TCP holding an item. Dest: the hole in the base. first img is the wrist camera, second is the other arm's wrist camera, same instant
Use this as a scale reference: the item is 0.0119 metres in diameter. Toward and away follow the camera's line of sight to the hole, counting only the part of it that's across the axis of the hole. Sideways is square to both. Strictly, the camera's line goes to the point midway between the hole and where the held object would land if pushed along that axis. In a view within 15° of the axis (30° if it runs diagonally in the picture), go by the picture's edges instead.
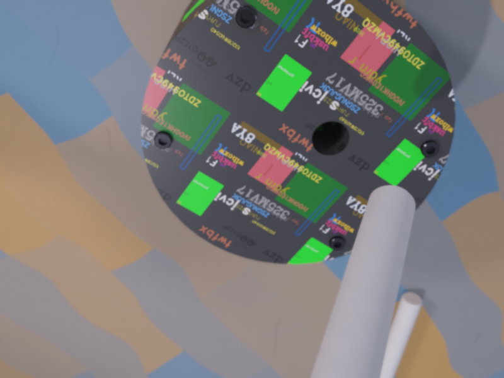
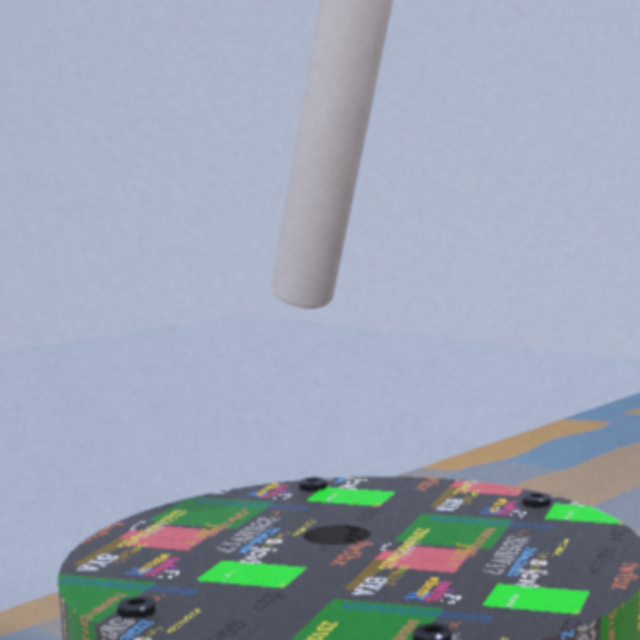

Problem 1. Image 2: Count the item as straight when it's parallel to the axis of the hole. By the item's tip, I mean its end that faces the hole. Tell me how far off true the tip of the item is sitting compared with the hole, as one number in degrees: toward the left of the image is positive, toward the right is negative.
11.2°

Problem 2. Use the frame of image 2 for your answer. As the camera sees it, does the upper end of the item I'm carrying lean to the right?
Yes

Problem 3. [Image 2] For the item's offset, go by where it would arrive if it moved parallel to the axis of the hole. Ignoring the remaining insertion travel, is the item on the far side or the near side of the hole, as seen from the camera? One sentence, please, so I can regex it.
It is on the far side.

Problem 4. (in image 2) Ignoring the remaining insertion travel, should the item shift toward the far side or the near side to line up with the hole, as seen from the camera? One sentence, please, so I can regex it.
It should shift toward the near side.

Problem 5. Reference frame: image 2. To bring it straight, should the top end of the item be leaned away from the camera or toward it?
Lean it 19.8 degrees away from the camera.

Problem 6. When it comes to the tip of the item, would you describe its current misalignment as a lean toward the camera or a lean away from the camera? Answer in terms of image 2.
Away
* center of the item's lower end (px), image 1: (392, 201)
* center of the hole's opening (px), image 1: (330, 138)
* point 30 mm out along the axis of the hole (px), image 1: (344, 182)
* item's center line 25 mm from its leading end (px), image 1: (374, 267)
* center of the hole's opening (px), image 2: (337, 534)
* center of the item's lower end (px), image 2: (301, 295)
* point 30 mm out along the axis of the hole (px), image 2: (333, 382)
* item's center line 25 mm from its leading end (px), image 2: (324, 173)
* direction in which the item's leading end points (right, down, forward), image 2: [-0.25, 0.82, 0.51]
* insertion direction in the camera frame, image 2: [-0.01, 0.97, 0.25]
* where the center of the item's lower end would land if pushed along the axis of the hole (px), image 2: (308, 522)
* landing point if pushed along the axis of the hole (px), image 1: (359, 129)

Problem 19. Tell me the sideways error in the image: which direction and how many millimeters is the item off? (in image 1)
Right, 10 mm

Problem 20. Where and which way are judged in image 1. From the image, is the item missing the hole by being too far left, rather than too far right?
No

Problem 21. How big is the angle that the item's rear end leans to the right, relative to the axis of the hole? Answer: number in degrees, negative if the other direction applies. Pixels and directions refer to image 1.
-22.4
